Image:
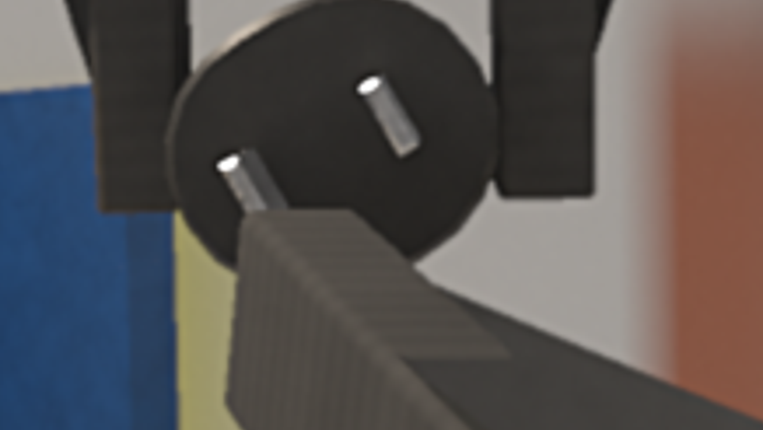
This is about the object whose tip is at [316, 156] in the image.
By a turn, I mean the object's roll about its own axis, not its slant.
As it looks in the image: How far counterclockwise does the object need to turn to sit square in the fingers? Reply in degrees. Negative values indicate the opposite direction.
-28
